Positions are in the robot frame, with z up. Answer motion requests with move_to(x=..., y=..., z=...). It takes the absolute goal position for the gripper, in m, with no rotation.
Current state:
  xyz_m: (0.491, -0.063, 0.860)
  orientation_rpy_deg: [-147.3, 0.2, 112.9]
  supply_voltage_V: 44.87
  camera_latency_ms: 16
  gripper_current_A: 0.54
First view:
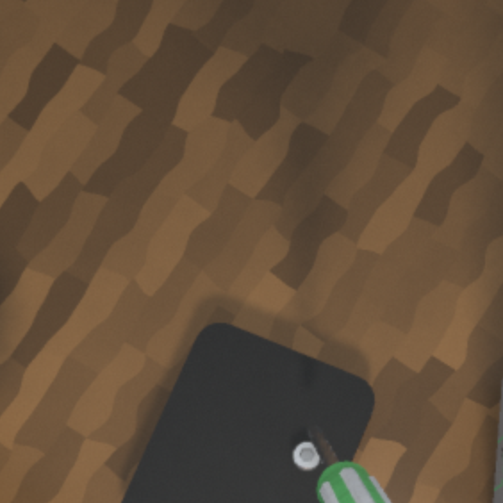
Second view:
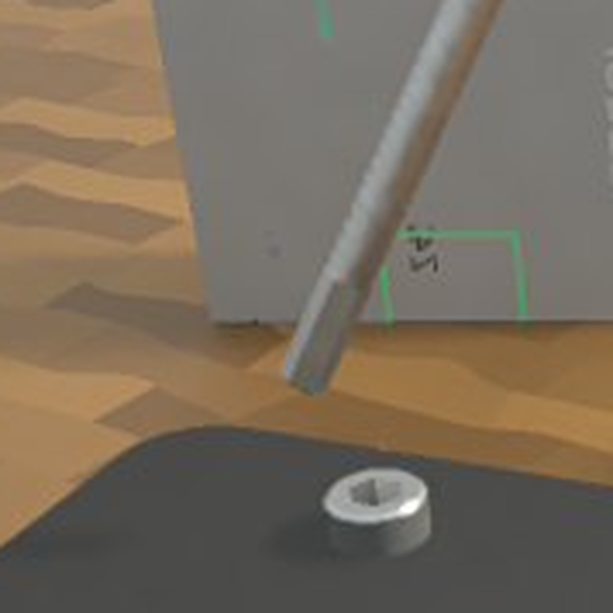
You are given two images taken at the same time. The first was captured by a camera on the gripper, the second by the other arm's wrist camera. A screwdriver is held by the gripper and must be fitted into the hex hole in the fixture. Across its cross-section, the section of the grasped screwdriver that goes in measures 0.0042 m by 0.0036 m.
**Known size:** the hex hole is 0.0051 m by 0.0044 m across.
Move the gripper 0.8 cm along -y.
move_to(x=0.491, y=-0.071, z=0.860)
